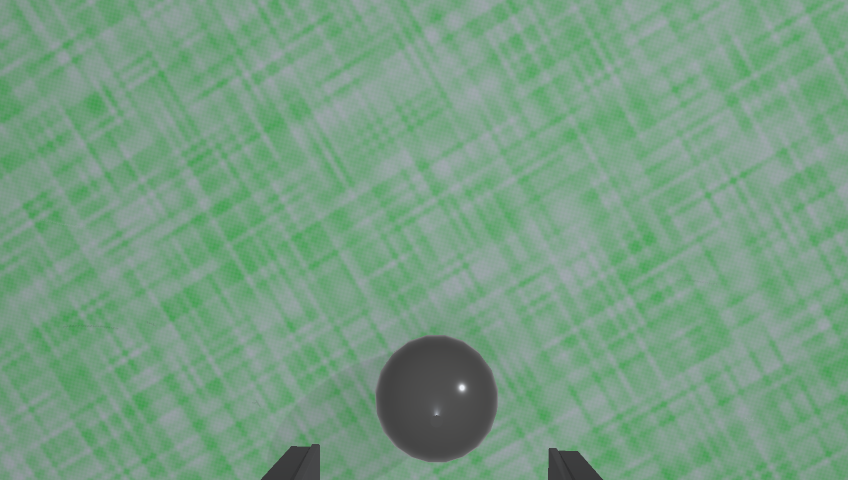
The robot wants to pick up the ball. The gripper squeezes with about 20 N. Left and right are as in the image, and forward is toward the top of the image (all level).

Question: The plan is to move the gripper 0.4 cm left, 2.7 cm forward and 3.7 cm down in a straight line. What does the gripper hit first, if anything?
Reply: Nothing
